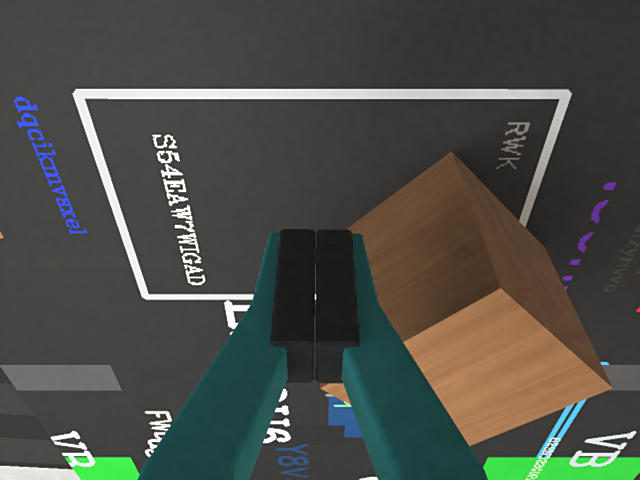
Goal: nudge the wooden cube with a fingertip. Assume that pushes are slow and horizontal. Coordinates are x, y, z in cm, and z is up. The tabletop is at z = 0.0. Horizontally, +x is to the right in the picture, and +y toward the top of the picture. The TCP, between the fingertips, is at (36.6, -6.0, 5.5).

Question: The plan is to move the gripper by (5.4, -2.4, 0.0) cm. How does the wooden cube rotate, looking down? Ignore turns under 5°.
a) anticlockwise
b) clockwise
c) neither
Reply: b

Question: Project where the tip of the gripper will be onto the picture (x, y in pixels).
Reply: (518, 315)

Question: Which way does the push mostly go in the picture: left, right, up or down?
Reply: right

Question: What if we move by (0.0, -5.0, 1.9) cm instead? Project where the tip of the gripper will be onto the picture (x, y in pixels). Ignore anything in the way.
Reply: (316, 434)

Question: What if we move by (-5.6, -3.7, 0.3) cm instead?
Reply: (115, 355)
